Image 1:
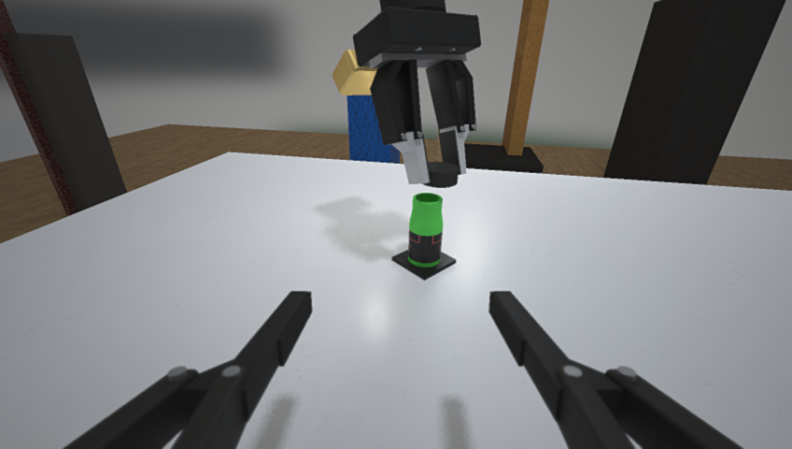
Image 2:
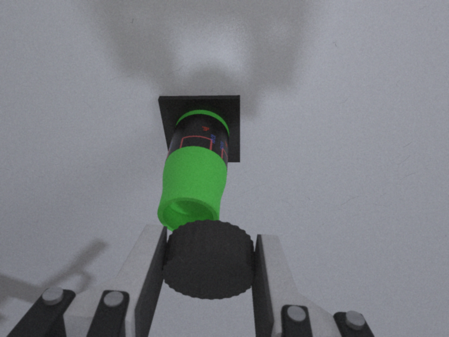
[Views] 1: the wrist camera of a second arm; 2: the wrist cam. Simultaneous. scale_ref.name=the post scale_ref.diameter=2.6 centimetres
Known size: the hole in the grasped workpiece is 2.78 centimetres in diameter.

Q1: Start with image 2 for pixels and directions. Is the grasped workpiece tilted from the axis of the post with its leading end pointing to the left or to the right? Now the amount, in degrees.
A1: Left, 1°

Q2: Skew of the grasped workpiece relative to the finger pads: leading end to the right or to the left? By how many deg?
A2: Left, 1°
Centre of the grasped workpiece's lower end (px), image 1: (437, 181)
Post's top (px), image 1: (427, 197)
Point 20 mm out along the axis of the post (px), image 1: (428, 175)
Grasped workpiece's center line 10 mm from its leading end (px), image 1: (438, 170)
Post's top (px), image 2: (188, 217)
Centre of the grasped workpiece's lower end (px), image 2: (210, 246)
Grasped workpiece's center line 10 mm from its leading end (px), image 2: (208, 270)
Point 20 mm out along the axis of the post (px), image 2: (181, 260)
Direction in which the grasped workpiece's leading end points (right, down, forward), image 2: [0.03, -0.66, 0.75]
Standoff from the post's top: 13.0 mm
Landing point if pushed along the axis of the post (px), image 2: (212, 220)
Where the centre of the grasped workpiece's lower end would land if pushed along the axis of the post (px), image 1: (436, 195)

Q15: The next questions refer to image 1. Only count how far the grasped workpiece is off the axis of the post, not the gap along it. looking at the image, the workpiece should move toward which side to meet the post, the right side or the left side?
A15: the left side

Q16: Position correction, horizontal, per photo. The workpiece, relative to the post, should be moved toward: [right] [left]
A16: Left
